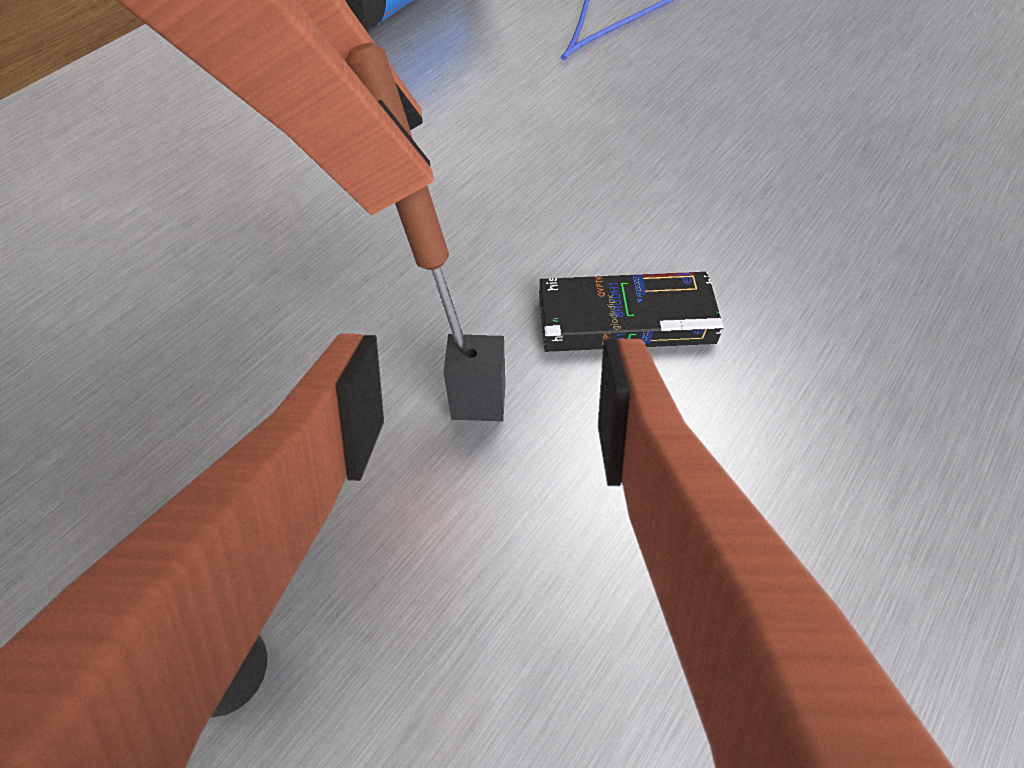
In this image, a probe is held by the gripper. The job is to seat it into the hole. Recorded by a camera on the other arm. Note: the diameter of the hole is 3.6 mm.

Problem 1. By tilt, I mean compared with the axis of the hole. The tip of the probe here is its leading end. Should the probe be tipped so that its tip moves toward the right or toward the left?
Its tip should move toward the left.
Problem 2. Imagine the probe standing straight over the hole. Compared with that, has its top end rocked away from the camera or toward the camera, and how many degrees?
Away from the camera, 17.8 degrees.
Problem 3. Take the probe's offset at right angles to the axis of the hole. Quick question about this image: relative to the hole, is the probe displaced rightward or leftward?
It's displaced leftward.
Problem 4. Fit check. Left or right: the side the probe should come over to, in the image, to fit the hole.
Right
